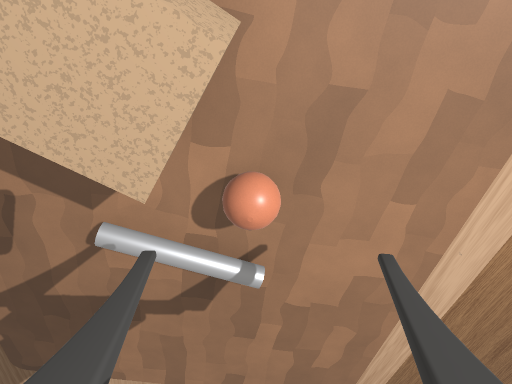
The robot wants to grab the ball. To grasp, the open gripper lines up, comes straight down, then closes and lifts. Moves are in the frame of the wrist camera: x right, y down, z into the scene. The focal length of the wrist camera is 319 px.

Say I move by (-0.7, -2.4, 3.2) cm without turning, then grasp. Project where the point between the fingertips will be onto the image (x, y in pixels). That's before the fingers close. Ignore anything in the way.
(252, 203)

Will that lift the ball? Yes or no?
Yes

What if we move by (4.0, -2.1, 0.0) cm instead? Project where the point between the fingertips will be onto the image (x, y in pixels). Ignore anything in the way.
(348, 213)
